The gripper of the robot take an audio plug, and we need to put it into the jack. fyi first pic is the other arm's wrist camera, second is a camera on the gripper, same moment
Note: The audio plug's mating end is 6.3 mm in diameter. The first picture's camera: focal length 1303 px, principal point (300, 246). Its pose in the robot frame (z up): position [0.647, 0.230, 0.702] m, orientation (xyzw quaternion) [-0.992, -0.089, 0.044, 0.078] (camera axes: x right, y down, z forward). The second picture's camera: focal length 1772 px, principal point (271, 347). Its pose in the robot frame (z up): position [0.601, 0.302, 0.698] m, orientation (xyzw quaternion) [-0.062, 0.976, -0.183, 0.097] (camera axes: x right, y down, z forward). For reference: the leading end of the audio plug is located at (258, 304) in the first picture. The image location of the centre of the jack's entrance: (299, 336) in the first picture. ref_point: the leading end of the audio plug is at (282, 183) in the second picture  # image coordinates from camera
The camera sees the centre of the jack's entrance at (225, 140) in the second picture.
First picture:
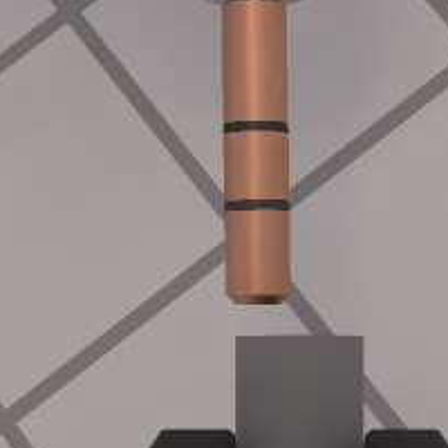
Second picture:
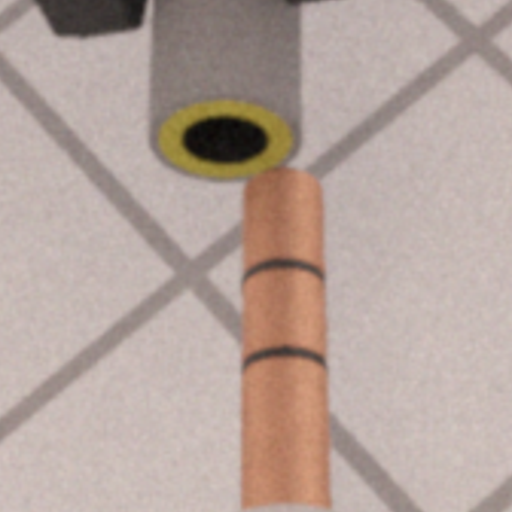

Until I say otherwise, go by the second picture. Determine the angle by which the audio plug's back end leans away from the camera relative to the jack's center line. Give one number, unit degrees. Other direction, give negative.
-3
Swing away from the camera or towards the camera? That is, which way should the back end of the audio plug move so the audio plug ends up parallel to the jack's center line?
Away
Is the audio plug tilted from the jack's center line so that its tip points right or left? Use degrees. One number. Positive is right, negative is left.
0
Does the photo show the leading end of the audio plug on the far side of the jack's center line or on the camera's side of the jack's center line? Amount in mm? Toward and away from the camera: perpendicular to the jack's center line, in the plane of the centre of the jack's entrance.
Far side, 1.4 mm
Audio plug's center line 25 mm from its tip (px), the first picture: (254, 47)
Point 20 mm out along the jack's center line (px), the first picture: (298, 127)
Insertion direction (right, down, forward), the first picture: [0.00, 1.00, -0.06]
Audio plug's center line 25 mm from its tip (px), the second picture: (285, 471)
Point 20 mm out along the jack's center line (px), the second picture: (222, 368)
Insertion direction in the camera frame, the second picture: [0.00, -0.88, 0.47]
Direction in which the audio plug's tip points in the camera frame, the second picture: [-0.01, -0.86, 0.51]
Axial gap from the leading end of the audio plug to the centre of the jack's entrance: 3.1 mm
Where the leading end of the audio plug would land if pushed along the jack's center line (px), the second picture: (282, 150)
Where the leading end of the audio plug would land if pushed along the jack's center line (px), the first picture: (258, 336)
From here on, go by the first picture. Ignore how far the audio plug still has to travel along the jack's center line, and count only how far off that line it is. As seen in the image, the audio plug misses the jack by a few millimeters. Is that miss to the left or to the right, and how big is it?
To the left, 3.9 mm
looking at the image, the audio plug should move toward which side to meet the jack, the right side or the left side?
the right side
